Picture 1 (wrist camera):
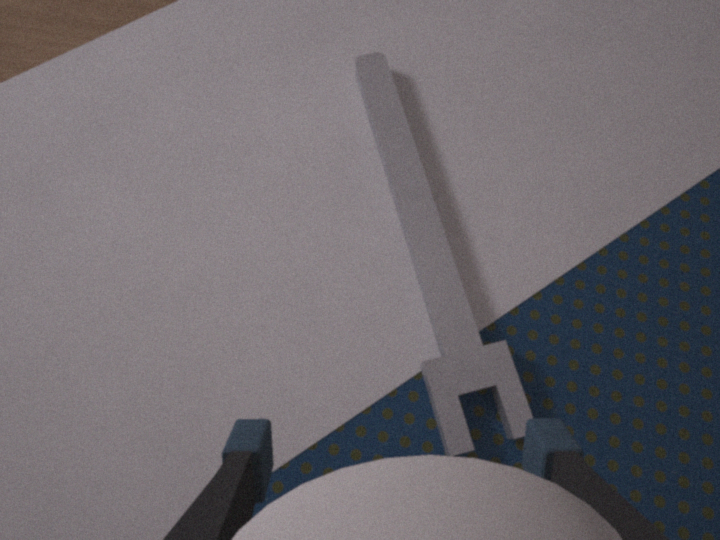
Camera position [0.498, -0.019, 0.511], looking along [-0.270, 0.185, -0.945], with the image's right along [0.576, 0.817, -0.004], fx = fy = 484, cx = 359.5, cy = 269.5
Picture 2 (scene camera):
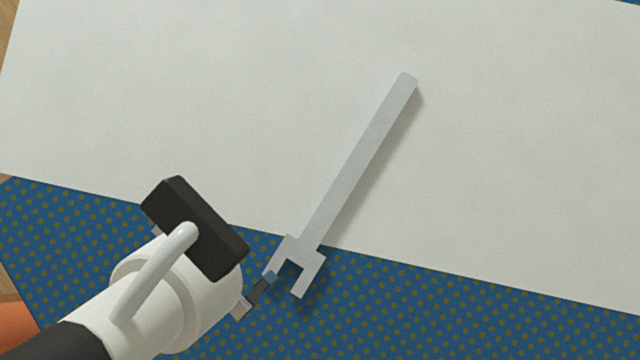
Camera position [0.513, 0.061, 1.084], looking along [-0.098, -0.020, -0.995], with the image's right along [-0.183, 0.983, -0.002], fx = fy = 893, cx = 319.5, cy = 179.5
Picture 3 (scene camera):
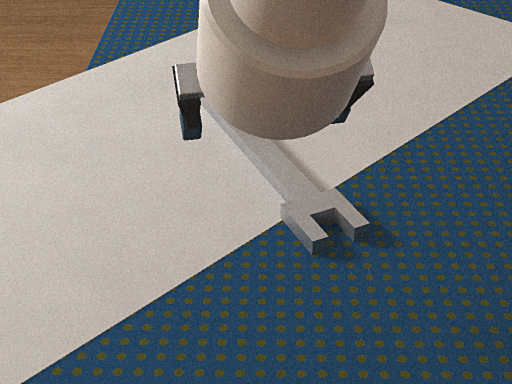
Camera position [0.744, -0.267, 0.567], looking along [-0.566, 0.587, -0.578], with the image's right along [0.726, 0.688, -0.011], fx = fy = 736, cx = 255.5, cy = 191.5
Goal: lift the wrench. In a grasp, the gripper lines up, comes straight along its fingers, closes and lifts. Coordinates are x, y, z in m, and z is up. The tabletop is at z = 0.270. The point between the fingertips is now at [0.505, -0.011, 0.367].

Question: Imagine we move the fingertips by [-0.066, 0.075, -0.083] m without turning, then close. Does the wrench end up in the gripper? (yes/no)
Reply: no

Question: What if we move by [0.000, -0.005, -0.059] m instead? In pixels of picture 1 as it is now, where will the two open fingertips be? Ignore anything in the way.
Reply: [288, 449] and [466, 449]

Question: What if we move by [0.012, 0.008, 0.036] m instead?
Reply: [308, 472] and [649, 472]

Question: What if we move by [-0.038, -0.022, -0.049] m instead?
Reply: [195, 391] and [376, 391]

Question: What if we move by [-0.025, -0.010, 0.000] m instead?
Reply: [199, 388] and [440, 388]

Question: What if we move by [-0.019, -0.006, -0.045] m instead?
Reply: [253, 407] and [440, 407]

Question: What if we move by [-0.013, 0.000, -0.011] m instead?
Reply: [256, 406] and [483, 405]
